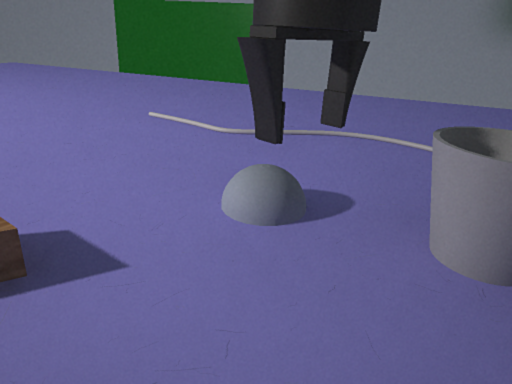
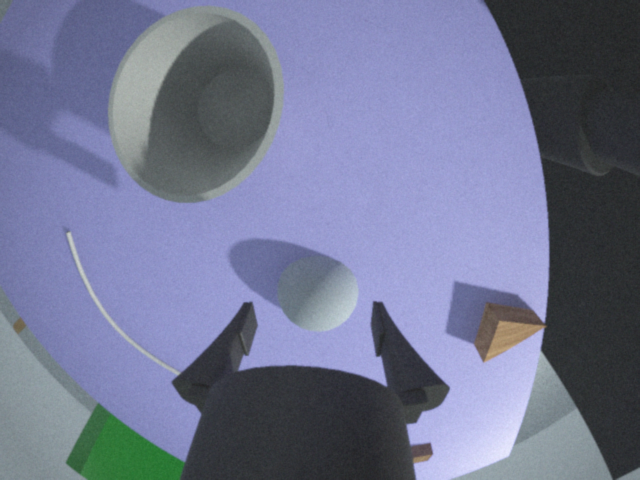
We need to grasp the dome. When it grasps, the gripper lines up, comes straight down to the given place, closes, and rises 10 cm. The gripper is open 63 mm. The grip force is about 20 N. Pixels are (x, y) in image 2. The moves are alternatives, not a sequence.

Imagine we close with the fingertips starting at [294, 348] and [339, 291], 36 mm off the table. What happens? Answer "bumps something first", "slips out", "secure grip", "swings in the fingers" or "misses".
misses

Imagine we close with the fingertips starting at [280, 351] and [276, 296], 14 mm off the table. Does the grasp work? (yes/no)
no
